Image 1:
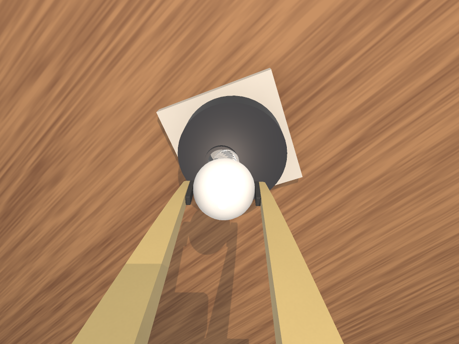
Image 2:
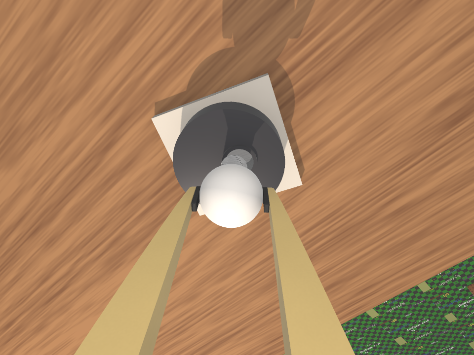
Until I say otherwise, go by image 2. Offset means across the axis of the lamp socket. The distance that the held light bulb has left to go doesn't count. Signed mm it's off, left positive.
3.3 mm

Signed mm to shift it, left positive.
-3.3 mm

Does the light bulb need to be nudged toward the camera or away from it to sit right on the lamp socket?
Toward it
